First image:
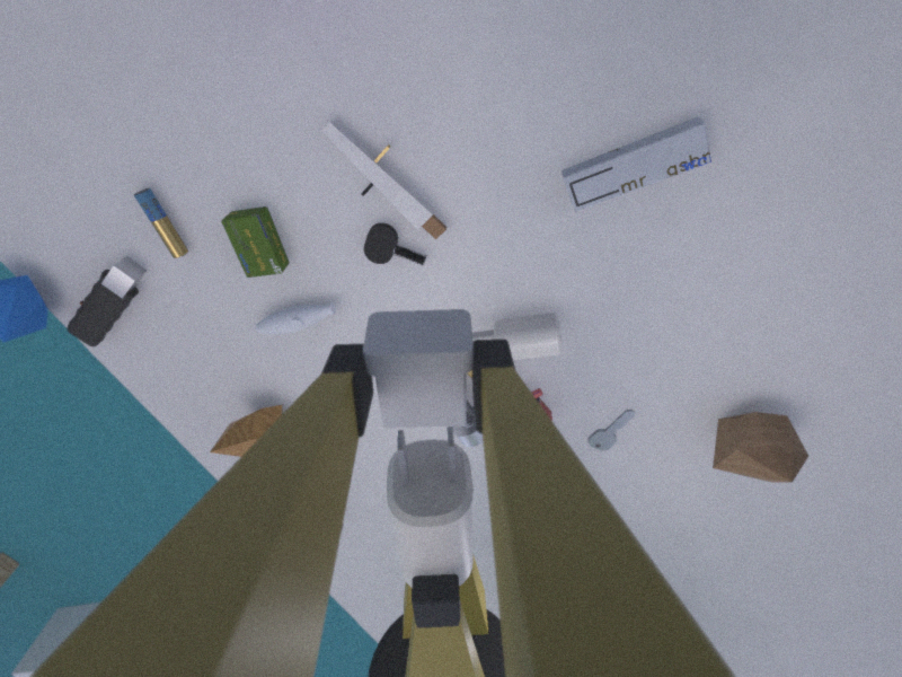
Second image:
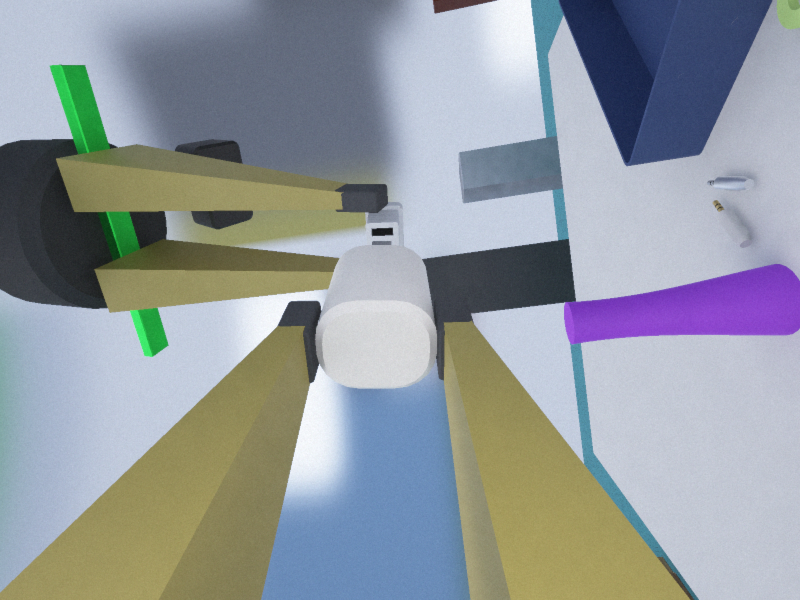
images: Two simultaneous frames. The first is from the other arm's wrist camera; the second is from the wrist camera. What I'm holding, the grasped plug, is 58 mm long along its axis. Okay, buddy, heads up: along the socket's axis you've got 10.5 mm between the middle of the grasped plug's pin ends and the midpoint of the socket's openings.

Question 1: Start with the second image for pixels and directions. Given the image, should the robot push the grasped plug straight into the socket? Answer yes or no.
No. Twist the grasped plug 3 degrees anticlockwise, as seen from its back end. Then slide it straight in.
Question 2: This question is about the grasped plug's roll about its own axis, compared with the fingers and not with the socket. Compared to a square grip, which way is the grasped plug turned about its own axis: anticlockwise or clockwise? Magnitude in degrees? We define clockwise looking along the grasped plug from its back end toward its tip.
2 degrees clockwise
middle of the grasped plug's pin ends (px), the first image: [425, 437]
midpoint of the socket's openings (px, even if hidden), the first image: [425, 408]
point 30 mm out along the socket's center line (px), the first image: [431, 482]
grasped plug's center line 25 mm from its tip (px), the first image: [430, 493]
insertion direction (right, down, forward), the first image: [-0.03, -0.77, -0.64]
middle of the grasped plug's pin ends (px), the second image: [382, 260]
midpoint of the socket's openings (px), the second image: [383, 248]
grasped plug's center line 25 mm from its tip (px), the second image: [380, 290]
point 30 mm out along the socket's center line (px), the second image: [379, 281]
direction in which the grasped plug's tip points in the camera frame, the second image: [-0.01, -0.43, 0.90]
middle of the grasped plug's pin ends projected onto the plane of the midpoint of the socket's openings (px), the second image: [383, 250]
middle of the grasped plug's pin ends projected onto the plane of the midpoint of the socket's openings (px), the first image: [423, 408]
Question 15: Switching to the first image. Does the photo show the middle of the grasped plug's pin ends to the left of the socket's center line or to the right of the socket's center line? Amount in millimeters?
0.5 mm left
